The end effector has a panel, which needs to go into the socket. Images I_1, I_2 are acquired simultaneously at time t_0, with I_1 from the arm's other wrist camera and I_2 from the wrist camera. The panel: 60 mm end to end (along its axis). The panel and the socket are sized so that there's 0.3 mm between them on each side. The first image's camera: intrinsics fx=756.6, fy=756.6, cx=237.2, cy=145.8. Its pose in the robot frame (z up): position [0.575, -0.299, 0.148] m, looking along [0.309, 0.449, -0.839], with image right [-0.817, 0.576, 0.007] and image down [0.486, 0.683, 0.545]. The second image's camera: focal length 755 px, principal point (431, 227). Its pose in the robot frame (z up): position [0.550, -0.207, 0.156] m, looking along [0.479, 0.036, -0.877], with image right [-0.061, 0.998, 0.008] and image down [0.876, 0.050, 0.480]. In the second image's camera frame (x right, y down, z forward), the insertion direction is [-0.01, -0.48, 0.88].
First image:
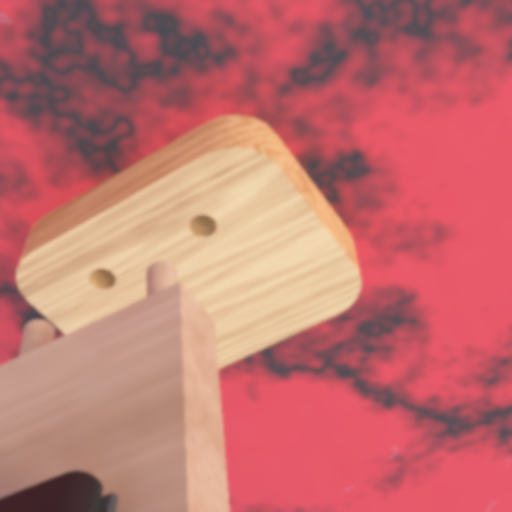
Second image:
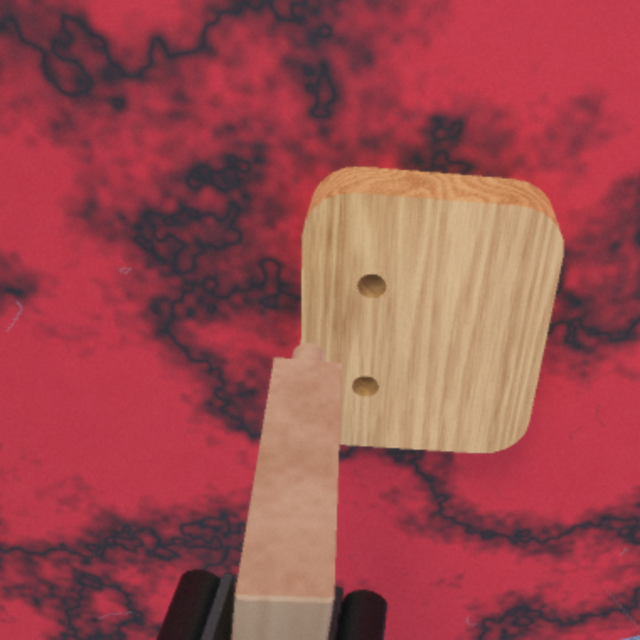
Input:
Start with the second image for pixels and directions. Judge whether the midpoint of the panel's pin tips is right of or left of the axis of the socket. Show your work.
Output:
Tip at (301, 411), socket at (368, 338)
Gap along the axis ≈ 24.7 mm
Pushed straight in, it lands at (316, 338)
Its miss has a component of 51.2 px left
Scale that way ≈ 4.29 px/mm
Offset = 51.2 / 4.29 = 11.9 mm
=> Left
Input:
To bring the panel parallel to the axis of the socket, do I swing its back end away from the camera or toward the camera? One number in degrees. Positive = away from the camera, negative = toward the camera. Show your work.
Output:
If it were straight, the panel would be seen about 43° from end-on
It's seen about 40° from end-on
Its back end leans 43 - 40 = 3° toward the camera, so its tip points away from the camera
=> 3
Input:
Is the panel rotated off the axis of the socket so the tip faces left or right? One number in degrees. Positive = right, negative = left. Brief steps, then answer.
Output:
Tip at (301, 411)
30 mm back along its center line: (289, 528)
If it were straight, that would be at (276, 533)
The difference has a component of 12.7 px right
At about 5.93 px/mm, that's 12.7 / 5.93 = 2.1 mm
Its back end leans asin(2.1 / 30) = 4° that way, so its tip points left
=> -4
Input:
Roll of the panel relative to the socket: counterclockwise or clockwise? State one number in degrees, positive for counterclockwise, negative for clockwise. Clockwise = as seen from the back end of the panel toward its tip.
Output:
-4
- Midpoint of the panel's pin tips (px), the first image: (99, 299)
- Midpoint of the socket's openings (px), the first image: (151, 253)
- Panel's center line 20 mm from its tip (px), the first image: (92, 382)
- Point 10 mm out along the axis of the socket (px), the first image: (147, 282)
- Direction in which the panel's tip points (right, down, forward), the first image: [-0.09, -0.57, 0.81]
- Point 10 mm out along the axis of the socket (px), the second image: (365, 365)
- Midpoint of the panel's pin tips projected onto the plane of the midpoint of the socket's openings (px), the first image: (115, 221)
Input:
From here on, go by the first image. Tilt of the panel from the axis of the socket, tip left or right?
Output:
Left
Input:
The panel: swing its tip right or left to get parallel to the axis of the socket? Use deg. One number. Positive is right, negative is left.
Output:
5
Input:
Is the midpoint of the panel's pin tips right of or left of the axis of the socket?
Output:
Left
